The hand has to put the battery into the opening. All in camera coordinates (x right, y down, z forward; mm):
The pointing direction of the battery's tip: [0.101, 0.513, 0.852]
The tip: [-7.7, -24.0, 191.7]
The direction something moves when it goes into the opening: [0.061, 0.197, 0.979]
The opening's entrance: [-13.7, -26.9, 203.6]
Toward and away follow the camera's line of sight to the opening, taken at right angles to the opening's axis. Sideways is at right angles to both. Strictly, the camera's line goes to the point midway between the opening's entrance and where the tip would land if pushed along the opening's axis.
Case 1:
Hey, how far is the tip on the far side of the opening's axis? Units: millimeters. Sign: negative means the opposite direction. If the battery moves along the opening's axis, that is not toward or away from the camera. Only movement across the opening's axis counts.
-7.1
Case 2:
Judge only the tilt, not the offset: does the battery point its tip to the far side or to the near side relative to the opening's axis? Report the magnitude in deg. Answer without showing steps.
19° to the near side
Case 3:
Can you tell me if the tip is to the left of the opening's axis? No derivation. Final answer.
no
